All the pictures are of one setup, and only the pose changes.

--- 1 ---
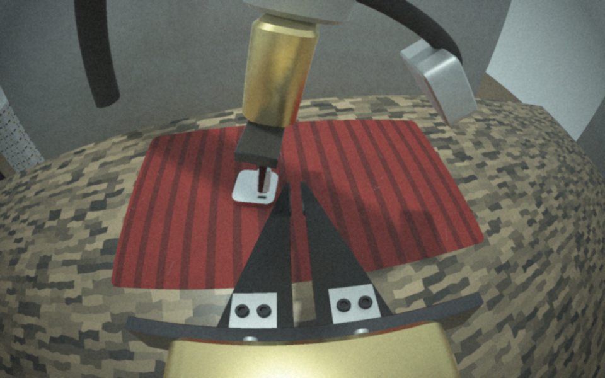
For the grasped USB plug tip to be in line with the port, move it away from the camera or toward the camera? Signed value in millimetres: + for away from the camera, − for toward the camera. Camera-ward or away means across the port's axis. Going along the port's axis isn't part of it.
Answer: 4.7
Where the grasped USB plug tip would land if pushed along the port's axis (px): (263,200)

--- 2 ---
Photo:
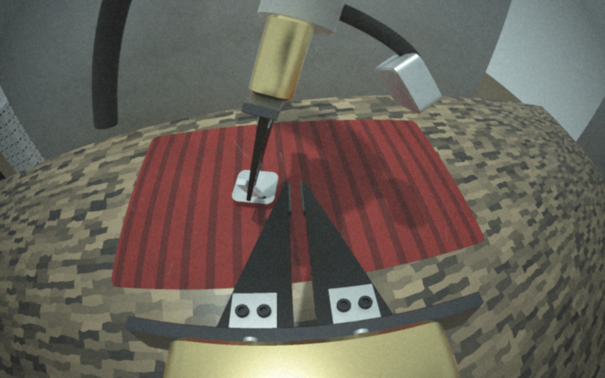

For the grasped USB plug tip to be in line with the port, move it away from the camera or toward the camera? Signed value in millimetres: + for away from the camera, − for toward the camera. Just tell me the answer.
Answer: 1.2

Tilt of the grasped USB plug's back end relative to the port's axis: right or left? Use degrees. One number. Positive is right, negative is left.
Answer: -18.7
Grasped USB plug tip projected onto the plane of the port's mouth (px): (259,198)

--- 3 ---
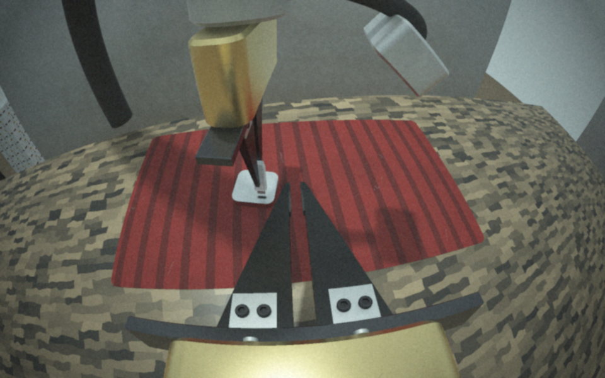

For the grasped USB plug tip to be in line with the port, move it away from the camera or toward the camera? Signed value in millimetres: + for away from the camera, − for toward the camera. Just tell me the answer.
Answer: 1.4

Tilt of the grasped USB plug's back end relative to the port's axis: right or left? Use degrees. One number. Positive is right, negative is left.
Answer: 0.5
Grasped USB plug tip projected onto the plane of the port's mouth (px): (262,198)

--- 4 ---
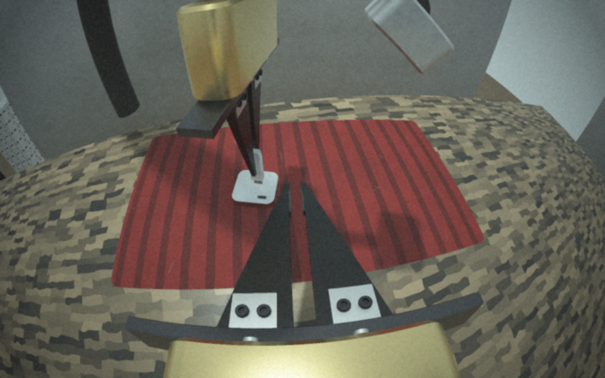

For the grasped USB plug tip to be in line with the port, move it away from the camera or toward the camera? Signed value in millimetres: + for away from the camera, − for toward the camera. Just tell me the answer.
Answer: -0.4

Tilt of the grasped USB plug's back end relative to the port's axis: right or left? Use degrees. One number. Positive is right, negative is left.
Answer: 0.0
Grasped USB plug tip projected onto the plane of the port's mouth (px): (260,197)

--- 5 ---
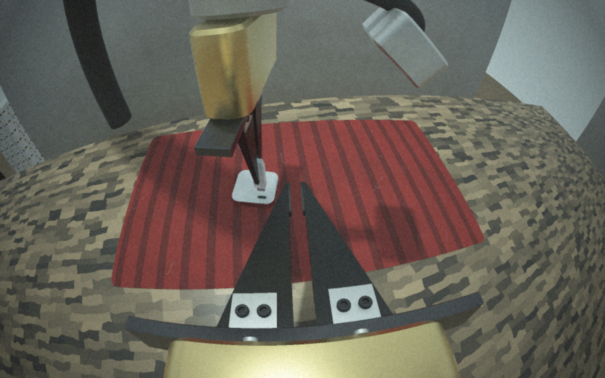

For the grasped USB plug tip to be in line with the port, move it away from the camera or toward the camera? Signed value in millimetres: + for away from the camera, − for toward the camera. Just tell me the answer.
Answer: 0.0

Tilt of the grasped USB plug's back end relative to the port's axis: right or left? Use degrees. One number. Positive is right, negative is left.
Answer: 0.0
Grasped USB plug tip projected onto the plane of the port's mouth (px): (262,197)

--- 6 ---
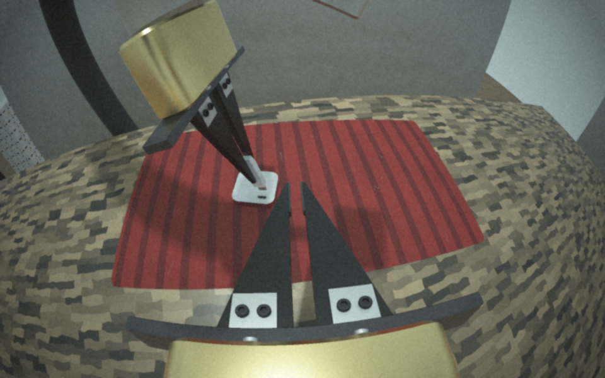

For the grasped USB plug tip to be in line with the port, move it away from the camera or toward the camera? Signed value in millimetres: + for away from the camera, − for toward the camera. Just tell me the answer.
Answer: 6.1

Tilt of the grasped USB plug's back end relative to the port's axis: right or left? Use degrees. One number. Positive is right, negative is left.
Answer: -15.6
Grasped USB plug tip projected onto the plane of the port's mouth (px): (264,201)

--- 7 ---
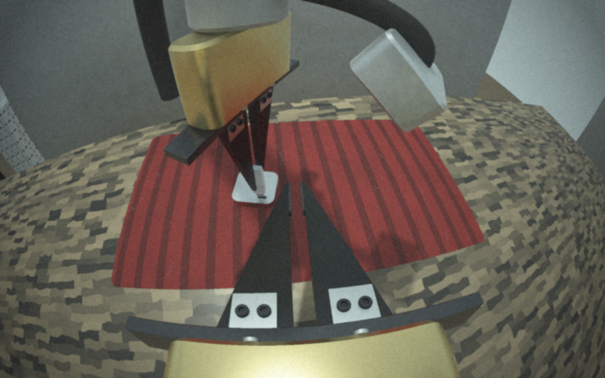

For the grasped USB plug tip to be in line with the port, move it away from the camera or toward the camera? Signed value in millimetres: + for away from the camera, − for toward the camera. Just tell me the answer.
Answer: 1.4

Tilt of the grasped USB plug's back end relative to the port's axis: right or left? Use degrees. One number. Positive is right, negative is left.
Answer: -0.3
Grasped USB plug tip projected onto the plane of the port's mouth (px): (260,198)

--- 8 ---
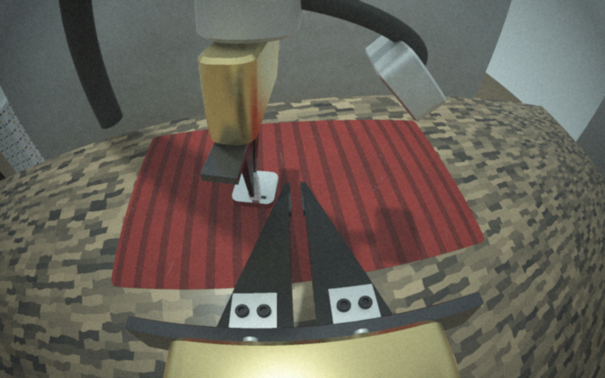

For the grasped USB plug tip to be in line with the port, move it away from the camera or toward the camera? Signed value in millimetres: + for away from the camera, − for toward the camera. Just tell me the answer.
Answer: 4.6

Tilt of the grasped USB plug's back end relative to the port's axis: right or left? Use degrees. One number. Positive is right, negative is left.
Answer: 0.6
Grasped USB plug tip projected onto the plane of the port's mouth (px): (255,201)
